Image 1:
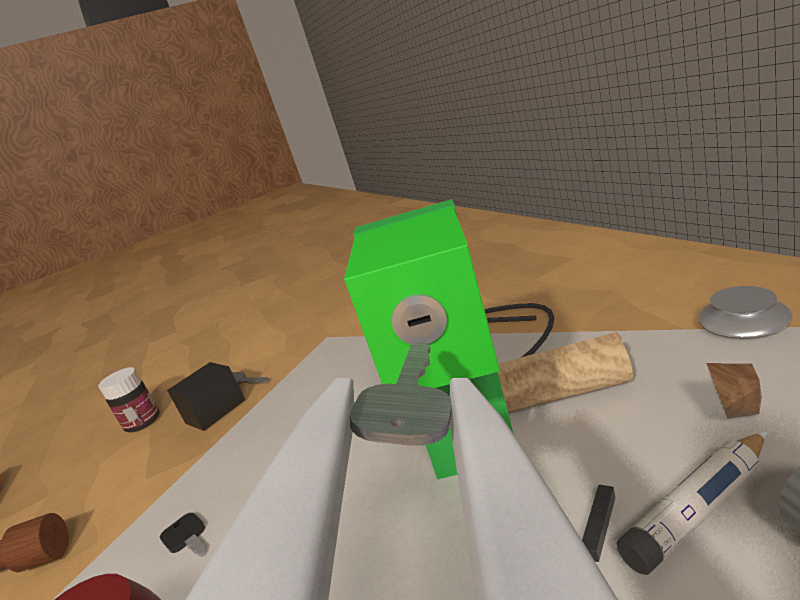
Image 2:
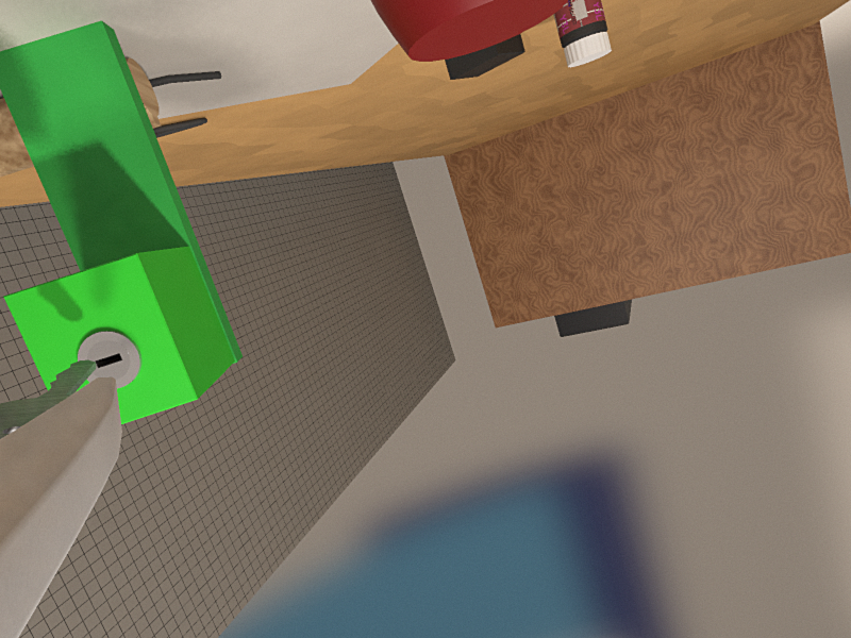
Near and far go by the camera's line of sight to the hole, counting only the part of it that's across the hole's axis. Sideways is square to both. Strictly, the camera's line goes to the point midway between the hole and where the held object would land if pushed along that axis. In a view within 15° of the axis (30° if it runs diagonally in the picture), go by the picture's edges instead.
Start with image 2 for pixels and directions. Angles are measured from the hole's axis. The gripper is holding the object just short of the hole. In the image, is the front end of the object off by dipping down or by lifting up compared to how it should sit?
up
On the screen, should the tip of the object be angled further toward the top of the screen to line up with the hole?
No
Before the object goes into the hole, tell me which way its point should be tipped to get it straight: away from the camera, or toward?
Toward
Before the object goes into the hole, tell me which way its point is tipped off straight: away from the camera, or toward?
Away
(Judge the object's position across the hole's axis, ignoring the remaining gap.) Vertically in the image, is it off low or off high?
High
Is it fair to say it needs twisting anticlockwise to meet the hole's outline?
Yes
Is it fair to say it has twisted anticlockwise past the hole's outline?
No
